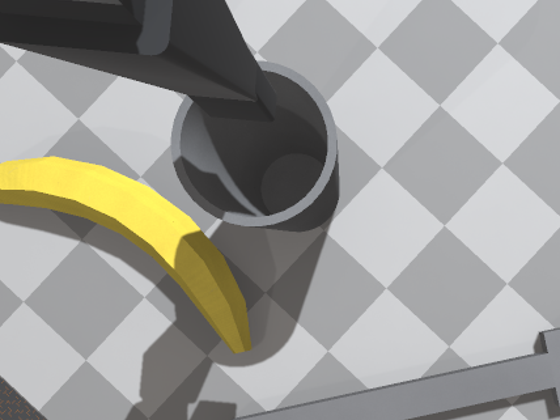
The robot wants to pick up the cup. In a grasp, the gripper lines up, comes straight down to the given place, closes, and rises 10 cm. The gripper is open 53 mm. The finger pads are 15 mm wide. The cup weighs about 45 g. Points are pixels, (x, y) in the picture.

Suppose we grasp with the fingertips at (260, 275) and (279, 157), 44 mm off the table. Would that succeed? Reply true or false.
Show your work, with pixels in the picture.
Way in: clear.
The fingers overlap it by 36 mm from their tips.
Width at the pads: 6 mm
Once gripped, the pads press on it about 10° from head-on.
Weight: about 45 g
Center of mass: (280, 171), 27 mm horizontally from the middle of where it's gripped
The pads can hold that.
Answer: true
